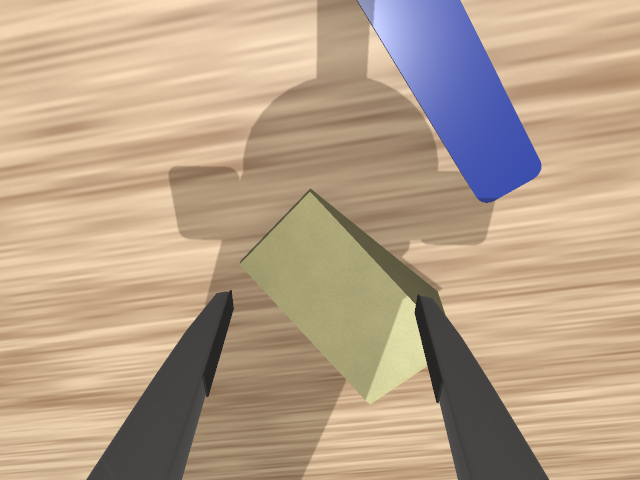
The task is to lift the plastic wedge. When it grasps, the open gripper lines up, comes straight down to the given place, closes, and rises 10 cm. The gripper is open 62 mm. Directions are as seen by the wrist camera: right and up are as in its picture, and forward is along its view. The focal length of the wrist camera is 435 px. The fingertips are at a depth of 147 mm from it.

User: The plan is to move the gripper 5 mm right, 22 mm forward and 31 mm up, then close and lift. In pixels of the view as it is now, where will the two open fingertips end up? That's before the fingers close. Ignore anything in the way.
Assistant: (256, 212) and (416, 216)

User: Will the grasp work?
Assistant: No.
